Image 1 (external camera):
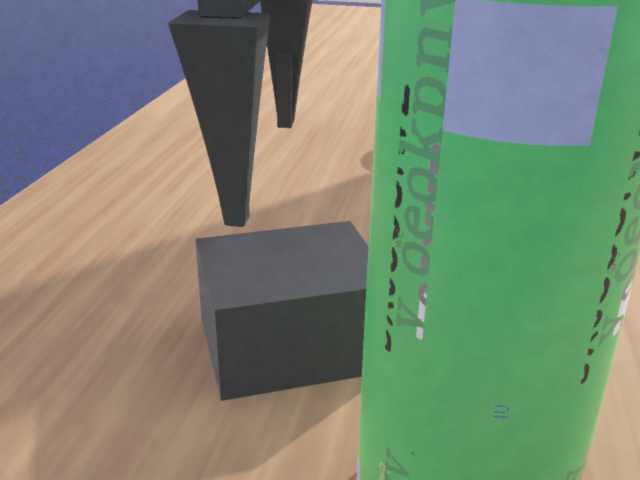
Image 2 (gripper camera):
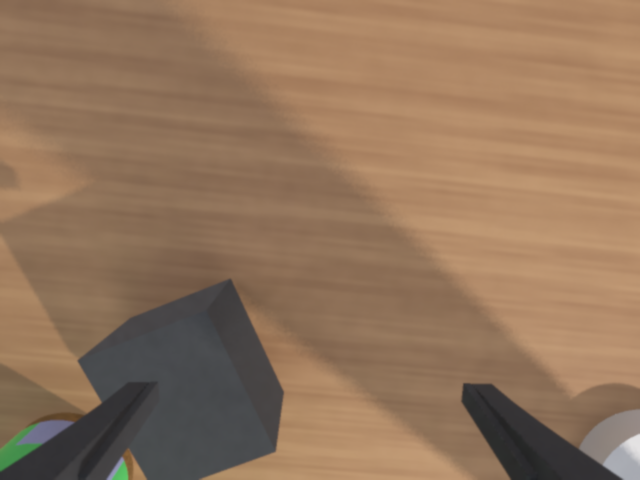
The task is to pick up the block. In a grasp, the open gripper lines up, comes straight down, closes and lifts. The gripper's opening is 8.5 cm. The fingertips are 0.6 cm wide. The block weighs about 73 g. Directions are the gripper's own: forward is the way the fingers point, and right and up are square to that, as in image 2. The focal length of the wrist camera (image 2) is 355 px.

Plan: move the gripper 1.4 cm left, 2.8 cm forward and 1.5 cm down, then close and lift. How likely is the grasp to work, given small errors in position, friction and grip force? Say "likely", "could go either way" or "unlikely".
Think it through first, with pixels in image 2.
Open fingertips: (157, 380) and (390, 381)
Their height above the table: 2.0 cm
Way in: a finger hits the block at (134, 412).
Answer: unlikely
